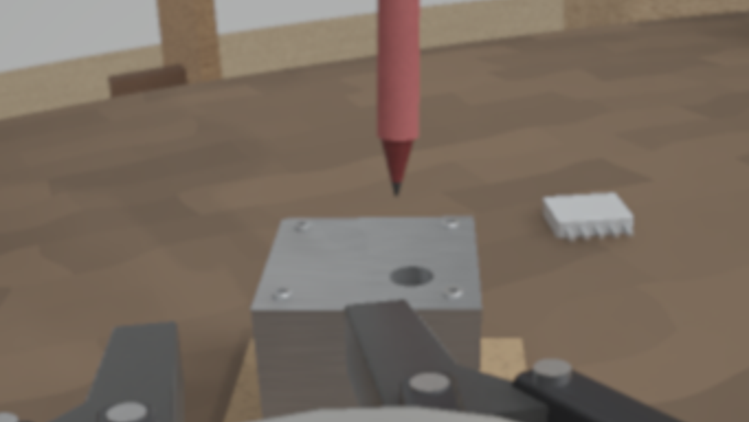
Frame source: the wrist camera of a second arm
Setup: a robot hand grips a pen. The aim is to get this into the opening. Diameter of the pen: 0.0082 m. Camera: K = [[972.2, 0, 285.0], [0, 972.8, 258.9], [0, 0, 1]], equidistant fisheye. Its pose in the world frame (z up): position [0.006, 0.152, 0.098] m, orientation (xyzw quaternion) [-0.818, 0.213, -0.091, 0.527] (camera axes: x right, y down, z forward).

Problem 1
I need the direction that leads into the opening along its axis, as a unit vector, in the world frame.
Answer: [0.00, 0.00, -1.00]
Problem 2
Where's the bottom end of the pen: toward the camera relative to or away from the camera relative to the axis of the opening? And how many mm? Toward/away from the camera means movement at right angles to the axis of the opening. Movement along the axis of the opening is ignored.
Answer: 0.5 mm toward
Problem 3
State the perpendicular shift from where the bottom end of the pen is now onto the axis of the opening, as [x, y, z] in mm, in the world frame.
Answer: [2.5, -0.9, 0.0]
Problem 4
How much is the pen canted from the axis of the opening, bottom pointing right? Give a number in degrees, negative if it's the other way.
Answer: -2.9
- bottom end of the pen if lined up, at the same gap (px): (409, 194)
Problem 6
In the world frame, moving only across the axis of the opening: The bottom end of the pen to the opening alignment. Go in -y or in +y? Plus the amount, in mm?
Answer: 0.9 mm -y
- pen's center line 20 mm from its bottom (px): (397, 96)
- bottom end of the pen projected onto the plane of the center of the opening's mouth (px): (398, 277)
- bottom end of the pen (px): (396, 196)
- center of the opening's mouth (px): (411, 276)
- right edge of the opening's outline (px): (434, 275)
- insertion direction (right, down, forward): [0.08, 0.90, 0.43]
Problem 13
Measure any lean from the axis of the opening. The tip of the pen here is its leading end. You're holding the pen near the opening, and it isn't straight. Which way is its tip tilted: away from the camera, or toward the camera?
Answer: toward
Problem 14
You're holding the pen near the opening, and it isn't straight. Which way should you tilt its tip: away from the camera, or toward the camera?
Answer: away
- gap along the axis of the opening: 18.1 mm
